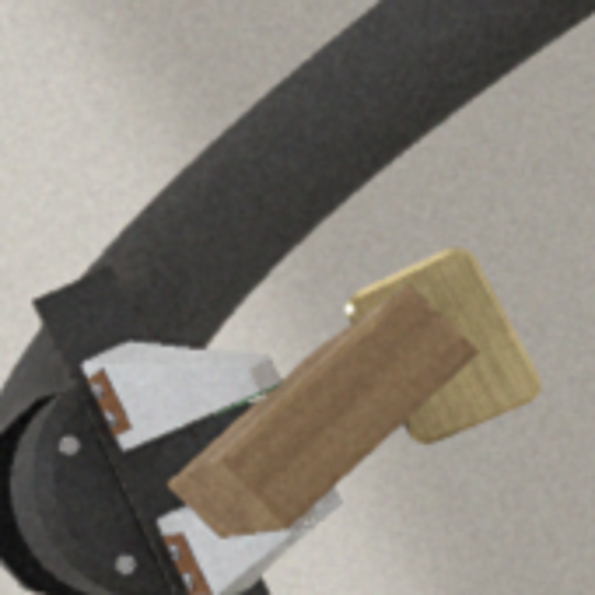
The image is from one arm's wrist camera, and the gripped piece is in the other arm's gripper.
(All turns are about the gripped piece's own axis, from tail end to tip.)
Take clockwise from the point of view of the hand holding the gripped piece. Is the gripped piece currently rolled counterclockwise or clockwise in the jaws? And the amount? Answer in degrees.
clockwise, 18 deg
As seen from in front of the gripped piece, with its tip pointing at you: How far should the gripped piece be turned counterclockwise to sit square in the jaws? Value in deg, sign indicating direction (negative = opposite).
-18
